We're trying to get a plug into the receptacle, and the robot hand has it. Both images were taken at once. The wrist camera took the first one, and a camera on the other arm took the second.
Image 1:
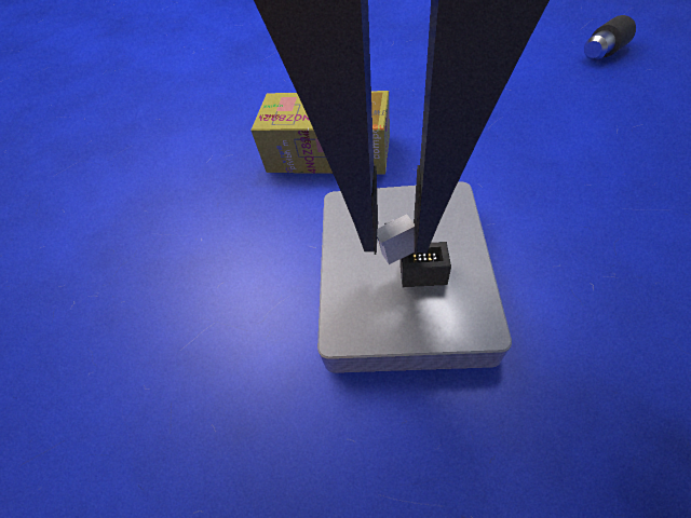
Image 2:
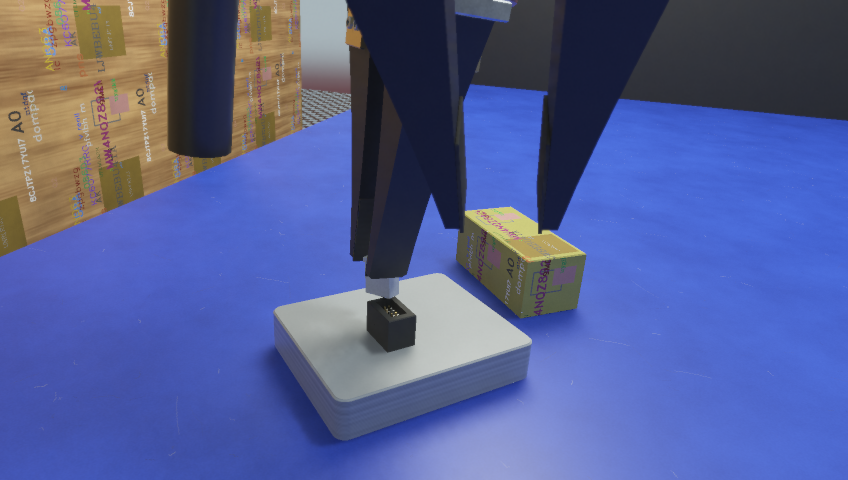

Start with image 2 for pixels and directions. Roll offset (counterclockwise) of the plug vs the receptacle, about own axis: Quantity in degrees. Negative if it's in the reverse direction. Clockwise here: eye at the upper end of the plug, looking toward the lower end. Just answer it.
23

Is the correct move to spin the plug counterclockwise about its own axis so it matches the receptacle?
no

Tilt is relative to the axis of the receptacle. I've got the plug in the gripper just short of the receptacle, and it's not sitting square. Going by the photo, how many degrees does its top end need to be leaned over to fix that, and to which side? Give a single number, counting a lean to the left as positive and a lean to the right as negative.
-3°

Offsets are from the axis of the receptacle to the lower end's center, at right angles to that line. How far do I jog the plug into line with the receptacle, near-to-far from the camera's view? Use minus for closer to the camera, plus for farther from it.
-9.6 mm

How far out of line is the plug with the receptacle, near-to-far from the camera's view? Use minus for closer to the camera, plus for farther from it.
+9.6 mm

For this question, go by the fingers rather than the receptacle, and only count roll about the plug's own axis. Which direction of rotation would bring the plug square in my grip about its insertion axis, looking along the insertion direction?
Clockwise

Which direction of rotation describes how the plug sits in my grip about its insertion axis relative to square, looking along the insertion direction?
Counterclockwise

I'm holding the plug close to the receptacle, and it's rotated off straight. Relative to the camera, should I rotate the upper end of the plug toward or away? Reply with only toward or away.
toward

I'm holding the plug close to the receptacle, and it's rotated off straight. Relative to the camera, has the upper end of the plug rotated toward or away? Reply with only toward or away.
away
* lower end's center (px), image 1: x=399, y=252
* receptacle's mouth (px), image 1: x=425, y=254
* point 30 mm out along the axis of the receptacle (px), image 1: x=430, y=204
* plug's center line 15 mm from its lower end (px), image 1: x=394, y=229
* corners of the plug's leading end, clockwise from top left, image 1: x=381, y=254, x=409, y=240, x=417, y=250, x=389, y=265
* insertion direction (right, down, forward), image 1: [0.11, 0.57, 0.82]
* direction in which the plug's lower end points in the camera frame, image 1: [0.23, 0.56, 0.79]
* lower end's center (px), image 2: x=382, y=293
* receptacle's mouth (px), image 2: x=391, y=307
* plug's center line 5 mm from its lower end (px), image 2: x=382, y=282
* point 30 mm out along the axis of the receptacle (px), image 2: x=394, y=240
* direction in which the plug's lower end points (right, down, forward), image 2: [0.00, 0.96, 0.27]
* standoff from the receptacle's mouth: 1.3 mm
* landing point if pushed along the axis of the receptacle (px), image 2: x=382, y=296
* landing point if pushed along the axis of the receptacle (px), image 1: x=399, y=254

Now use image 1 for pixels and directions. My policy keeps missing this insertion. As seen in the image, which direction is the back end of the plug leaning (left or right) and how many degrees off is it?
Left, 7 degrees

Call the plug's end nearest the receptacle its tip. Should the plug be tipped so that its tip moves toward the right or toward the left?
Its tip should move toward the left.
